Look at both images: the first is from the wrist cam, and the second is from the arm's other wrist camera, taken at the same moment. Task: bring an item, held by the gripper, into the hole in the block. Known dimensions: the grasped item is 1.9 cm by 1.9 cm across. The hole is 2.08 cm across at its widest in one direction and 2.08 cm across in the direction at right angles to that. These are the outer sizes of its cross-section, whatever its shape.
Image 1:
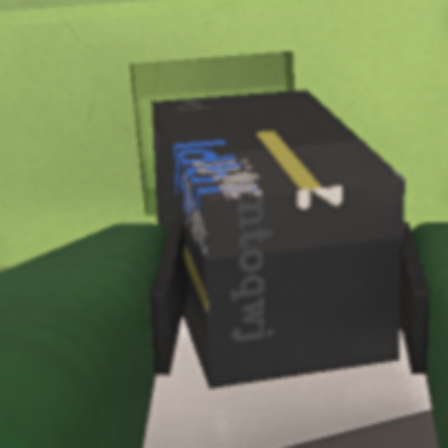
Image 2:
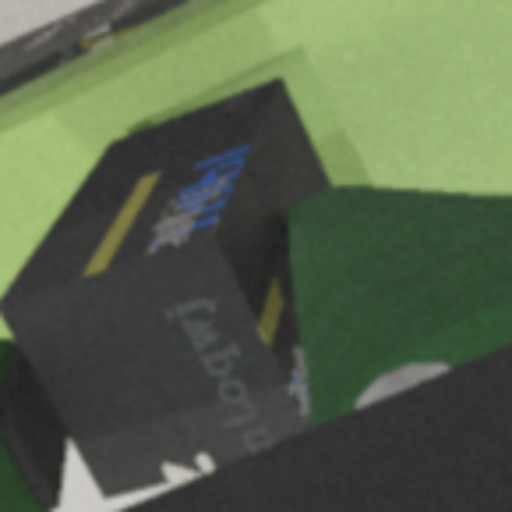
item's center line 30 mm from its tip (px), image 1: [299, 272]
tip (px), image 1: [232, 169]
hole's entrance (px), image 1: [218, 134]
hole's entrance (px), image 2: [256, 171]
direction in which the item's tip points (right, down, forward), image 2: [0.24, -0.39, 0.89]

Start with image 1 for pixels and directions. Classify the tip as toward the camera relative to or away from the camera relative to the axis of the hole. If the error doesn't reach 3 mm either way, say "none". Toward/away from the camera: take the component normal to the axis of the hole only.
none

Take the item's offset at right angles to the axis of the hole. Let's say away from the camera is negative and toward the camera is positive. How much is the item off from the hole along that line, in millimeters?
-1.9 mm
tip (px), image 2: [234, 192]
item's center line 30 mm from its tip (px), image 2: [162, 356]
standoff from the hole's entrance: 0.88 cm
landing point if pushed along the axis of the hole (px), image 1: [227, 147]

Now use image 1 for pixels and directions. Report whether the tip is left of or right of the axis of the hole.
right
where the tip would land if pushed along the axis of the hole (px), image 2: [240, 160]

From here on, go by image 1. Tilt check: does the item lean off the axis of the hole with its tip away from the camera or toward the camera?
toward

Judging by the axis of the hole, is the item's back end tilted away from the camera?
yes
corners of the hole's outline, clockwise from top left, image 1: [129, 63], [293, 50], [300, 201], [145, 216]

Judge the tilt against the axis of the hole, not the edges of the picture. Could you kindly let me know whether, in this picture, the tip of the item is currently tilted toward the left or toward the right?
The tip is tilted toward the left.

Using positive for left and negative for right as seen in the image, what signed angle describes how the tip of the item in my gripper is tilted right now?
8°
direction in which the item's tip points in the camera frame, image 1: [-0.27, -0.29, 0.92]
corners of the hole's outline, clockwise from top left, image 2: [124, 128], [300, 43], [388, 213], [215, 289]
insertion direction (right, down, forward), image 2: [0.12, -0.35, 0.93]
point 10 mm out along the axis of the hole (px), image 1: [223, 159]

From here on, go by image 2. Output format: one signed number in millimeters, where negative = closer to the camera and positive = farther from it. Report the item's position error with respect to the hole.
-0.9

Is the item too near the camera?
Yes

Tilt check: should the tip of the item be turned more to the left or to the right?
left
